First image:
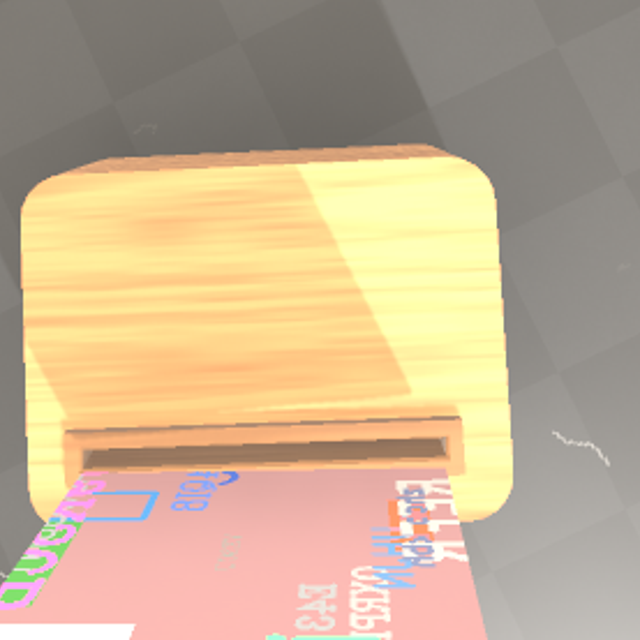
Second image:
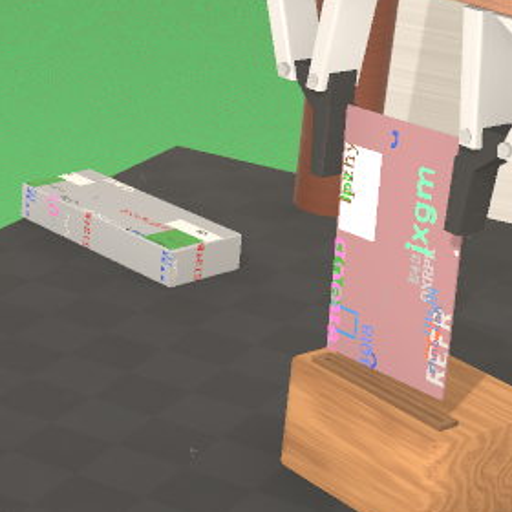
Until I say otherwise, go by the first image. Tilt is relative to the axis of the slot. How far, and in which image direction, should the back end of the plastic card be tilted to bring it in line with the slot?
3° to the right
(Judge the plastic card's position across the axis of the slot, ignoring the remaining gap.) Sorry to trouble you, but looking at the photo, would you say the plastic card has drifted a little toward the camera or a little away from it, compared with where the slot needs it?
away
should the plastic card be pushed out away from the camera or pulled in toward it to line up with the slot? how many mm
pulled in toward the camera, 1 mm
